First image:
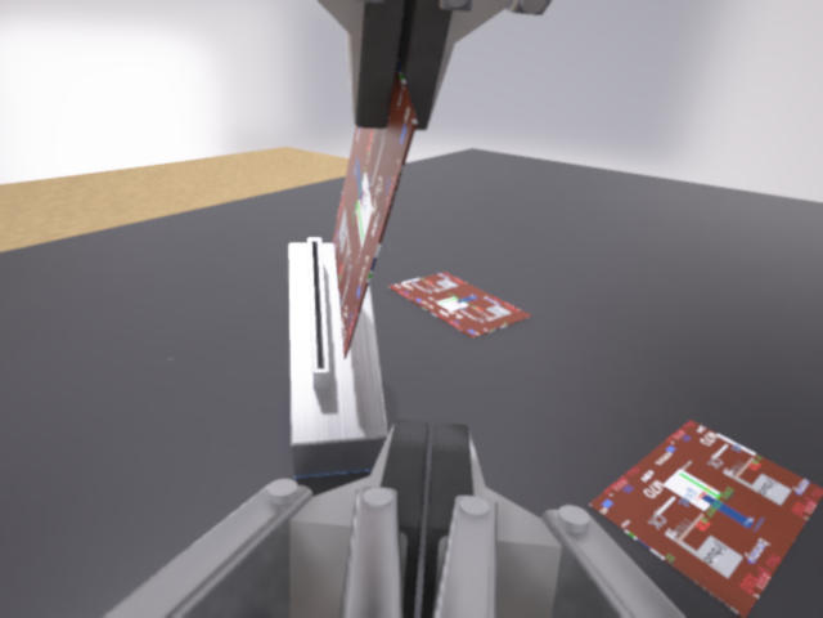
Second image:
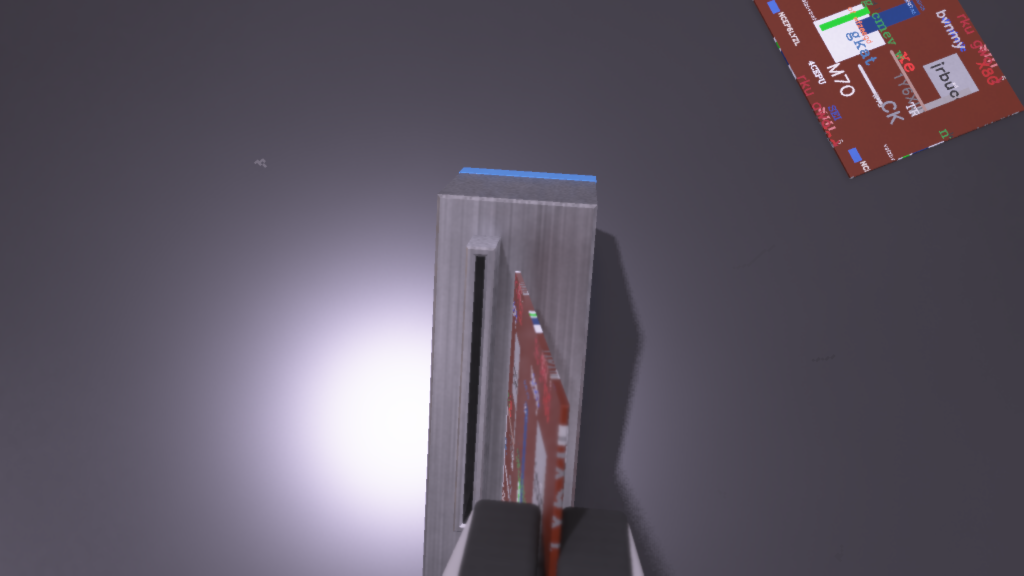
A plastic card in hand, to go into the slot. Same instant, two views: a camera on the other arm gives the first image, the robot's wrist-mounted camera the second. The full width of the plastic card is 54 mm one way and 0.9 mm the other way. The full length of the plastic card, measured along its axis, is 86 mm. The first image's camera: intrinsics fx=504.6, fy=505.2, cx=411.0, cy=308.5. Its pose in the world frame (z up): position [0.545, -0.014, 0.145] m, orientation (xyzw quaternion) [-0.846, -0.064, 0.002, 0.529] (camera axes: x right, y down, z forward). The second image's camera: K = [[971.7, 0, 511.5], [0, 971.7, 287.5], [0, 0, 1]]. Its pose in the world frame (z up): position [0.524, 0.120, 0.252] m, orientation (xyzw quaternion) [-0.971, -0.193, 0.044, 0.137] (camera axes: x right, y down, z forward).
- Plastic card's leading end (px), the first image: (338, 295)
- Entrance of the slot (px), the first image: (317, 299)
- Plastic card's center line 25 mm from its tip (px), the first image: (350, 245)
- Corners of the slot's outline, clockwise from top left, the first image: (312, 241), (317, 241), (323, 366), (318, 366)
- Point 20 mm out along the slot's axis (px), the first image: (317, 264)
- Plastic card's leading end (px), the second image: (509, 411)
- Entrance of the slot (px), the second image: (473, 395)
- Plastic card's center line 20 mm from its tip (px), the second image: (514, 446)
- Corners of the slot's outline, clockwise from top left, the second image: (475, 259), (485, 259), (471, 523), (462, 522)
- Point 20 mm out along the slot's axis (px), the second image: (460, 434)
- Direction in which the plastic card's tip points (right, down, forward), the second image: [-0.05, -0.17, 0.98]
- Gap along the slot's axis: 4 mm
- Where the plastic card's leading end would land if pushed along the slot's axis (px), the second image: (510, 404)
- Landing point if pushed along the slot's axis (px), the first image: (338, 301)
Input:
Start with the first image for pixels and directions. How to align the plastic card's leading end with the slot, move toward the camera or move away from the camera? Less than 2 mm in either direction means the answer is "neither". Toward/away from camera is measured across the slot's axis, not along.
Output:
neither
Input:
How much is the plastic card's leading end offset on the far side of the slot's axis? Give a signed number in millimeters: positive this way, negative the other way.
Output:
-1
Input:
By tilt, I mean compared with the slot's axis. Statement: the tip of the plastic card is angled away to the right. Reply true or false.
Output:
false
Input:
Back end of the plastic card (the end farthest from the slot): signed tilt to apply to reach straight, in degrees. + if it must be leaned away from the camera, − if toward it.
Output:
-5°
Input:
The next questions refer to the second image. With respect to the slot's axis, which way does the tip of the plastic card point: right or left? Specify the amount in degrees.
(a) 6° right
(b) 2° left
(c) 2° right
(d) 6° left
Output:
d
